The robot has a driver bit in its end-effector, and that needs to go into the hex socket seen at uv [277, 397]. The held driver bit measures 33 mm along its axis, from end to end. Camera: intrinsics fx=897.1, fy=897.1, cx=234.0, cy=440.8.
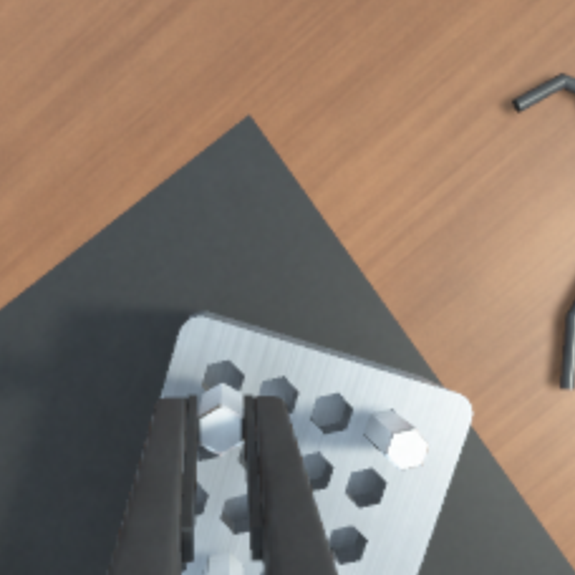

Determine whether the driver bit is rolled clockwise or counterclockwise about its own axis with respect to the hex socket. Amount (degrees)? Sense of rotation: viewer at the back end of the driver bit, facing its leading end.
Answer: 17 degrees counterclockwise
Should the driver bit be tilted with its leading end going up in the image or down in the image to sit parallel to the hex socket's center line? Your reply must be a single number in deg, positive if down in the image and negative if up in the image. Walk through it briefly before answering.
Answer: Leading end at (222, 404)
30 mm back along its center line: (220, 427)
If it were straight, that would be at (222, 428)
The difference has a component of 0.4 px up in the image
At about 5.95 px/mm, that's 0.4 / 5.95 = 0.1 mm
Its back end leans asin(0.1 / 30) = 0° that way
Final answer: 0
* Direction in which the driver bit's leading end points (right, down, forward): [0.00, -0.17, 0.99]
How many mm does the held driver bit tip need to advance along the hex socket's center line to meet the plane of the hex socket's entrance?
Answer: Unclear when looking along the axis: about 0 to 12 mm. A side view would settle it.
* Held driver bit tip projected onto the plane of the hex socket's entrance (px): (222, 399)
